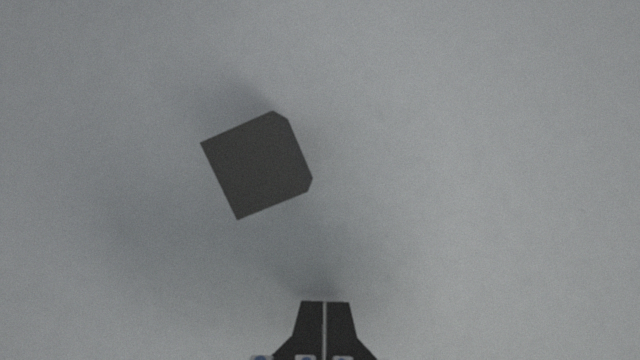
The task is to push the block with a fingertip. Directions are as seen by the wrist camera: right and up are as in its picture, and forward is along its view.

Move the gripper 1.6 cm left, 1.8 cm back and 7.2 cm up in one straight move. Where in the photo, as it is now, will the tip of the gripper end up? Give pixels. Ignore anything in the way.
(281, 129)

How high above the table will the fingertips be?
1.3 cm

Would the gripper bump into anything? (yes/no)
yes
